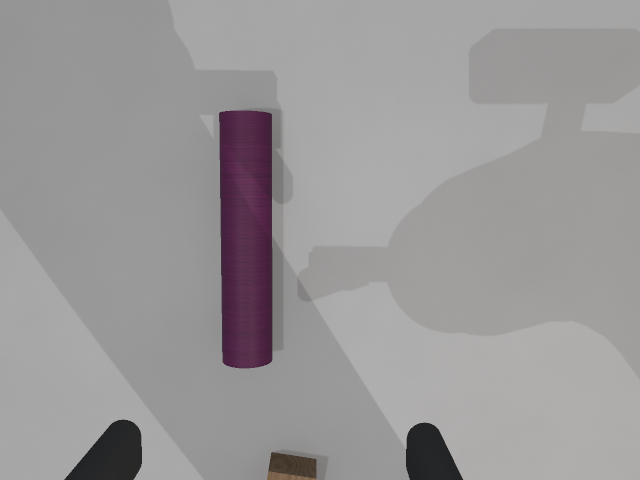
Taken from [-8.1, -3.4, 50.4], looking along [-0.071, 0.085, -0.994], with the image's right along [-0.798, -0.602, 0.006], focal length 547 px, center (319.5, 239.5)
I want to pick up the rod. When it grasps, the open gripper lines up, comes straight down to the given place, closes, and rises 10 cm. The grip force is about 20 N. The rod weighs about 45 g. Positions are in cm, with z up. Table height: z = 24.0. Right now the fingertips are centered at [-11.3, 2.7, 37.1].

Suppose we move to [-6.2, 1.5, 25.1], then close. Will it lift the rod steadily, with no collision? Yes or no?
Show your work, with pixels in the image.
Open fingertips: [149, 237] and [294, 239]
Their height above the table: 1.1 cm
Way in: clear.
The fingers overlap it by 1.3 cm from their tips.
Width at the pads: 2.2 cm
Once gripped, the pads press on it head-on.
Weight: about 45 g
Center of mass: [246, 239], 0.0 cm horizontally from the middle of where it's gripped
The pads can hold that.
Answer: Yes
